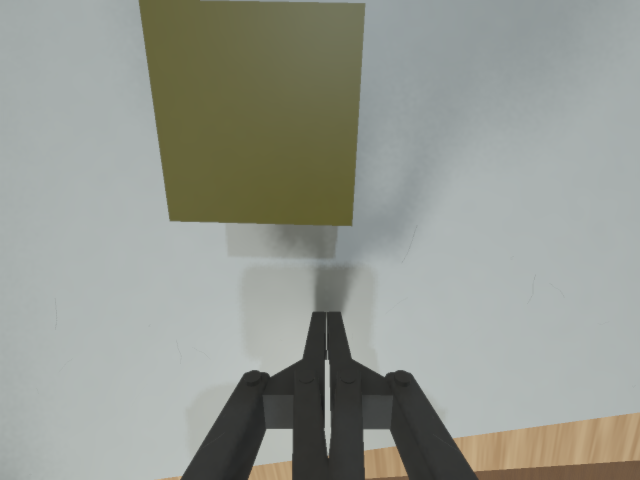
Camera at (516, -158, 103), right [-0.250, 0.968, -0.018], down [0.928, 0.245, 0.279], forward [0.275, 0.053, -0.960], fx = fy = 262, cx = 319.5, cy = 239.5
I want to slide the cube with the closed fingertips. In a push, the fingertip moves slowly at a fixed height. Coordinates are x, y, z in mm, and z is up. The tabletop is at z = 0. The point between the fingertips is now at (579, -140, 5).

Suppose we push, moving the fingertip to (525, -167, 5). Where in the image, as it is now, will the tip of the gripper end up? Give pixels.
(294, 182)

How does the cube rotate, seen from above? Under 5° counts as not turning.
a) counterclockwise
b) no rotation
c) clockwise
b
